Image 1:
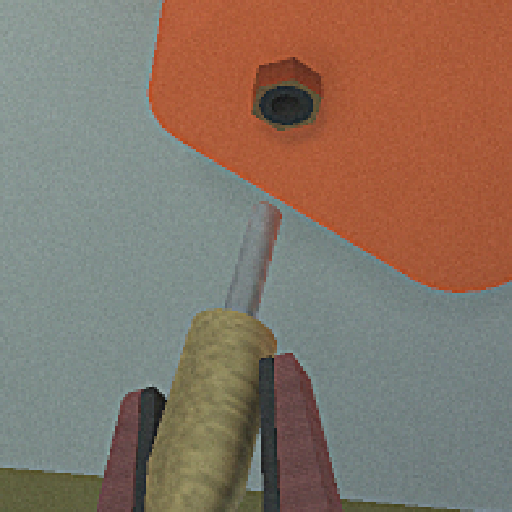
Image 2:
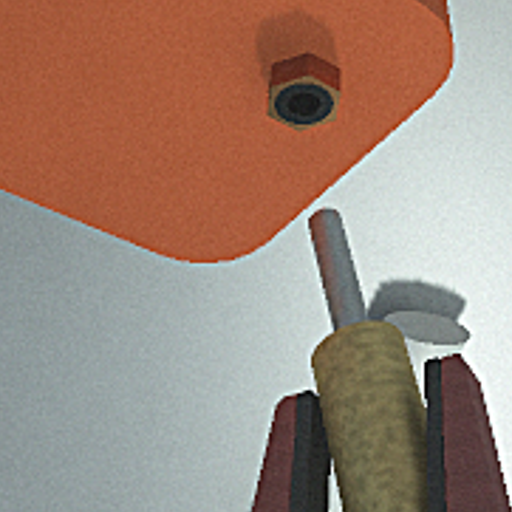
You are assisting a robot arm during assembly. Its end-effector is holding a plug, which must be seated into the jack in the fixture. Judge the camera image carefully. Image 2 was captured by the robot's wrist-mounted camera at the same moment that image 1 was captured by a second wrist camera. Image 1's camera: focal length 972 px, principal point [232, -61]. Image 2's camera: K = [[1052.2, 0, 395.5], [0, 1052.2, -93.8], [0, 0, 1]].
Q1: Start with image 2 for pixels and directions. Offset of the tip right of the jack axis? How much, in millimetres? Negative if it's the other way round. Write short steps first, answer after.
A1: Tip at [323, 215], jack at [303, 104]
Gap along the axis ≈ 18.4 mm
Pushed straight in, it lands at [322, 102]
Its miss has a component of 18.1 px right
Scale that way ≈ 7.55 px/mm
Offset = 18.1 / 7.55 = 2.4 mm
So: +2.4
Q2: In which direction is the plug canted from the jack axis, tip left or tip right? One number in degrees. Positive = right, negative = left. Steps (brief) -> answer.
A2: Tip at [323, 215]
30 mm back along its center line: [386, 461]
If it were straight, that would be at [326, 472]
The difference has a component of 60.3 px right
At about 10.45 px/mm, that's 60.3 / 10.45 = 5.8 mm
Its rear end leans asin(5.8 / 30) = 11° that way, so its tip points left
So: -11
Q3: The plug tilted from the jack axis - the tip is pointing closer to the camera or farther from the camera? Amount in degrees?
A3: farther, 1°
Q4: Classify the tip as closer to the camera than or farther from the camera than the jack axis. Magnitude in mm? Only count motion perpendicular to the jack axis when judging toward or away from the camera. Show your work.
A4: Image 2: tip at [323, 215], jack at [303, 104]
Image 1: tip at [267, 210], jack at [286, 105]
Let g be the gap along the axis, d the offset away from image 2's camera, and s the offset to the right in image 2
s ≈ 2.4 mm
In image 2 it looks 13.1 mm out along the axis: 0.72 g + 0.7 d - 0.01 s = 13.1
In image 1 it looks 13.1 mm out along the axis: 0.71 g - 0.7 d - 0.05 s = 13.1
Solving: g = 18.4 mm, d = -0.2 mm
So: closer, 0.2 mm
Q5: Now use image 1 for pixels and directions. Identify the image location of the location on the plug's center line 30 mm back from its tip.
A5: [205, 440]
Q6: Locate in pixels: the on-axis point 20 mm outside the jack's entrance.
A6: [286, 220]
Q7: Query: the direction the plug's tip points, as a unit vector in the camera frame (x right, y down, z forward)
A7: [0.24, -0.57, 0.79]
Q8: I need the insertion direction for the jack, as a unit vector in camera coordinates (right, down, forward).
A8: [0.05, -0.58, 0.81]
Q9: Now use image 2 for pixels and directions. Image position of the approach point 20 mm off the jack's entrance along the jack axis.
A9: [302, 228]
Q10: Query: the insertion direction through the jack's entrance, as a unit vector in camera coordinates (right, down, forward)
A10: [-0.07, -0.58, 0.81]
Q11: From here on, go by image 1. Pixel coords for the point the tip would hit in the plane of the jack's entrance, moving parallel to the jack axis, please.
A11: [269, 105]
